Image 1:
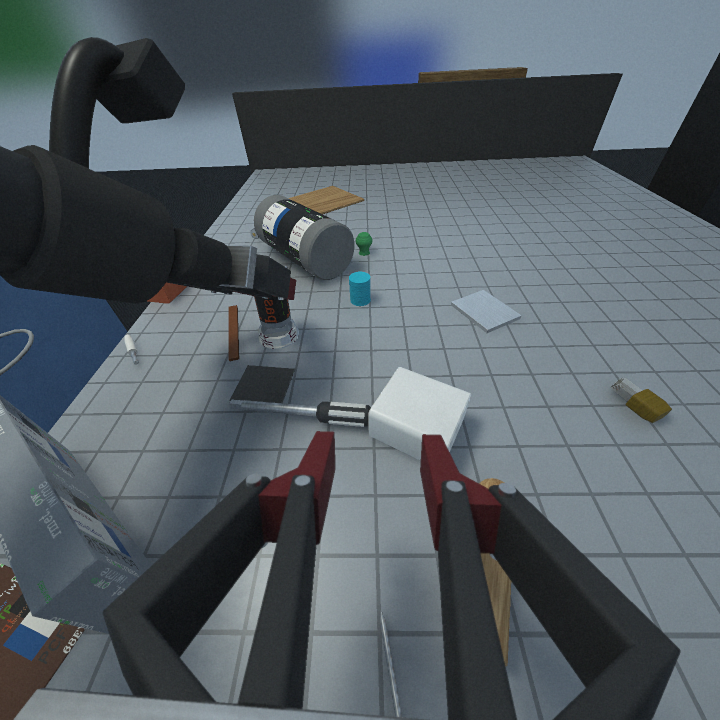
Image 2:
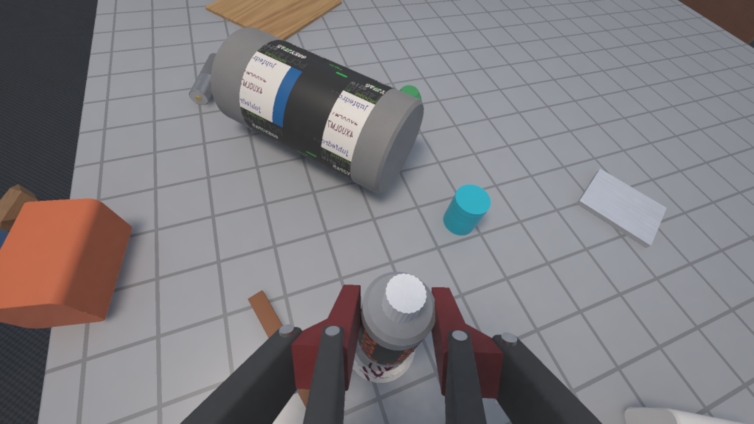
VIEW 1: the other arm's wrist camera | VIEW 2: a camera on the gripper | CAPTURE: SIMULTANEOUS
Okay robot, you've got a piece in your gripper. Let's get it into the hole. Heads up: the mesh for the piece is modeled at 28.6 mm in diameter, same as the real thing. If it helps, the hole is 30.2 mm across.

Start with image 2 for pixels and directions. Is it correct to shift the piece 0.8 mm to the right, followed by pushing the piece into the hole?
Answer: Not yet. That move goes the wrong way. Swing the piece's tail end 4° toward the bottom of the picture, pivoting on its leading end. Shift the piece 0.8 mm to the left. Then guide it straight in.
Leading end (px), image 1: (276, 321)
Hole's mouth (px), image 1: (276, 326)
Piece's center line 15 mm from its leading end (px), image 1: (273, 307)
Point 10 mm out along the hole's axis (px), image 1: (274, 318)
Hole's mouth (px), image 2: (382, 339)
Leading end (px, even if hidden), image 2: (385, 336)
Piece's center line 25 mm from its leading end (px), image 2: (392, 322)
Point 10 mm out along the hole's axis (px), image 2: (384, 335)
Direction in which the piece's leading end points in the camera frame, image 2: [-0.10, 0.58, 0.81]
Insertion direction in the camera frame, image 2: [-0.09, 0.52, 0.85]
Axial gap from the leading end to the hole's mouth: 7.0 mm
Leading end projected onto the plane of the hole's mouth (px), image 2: (383, 339)
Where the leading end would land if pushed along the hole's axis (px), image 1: (277, 326)
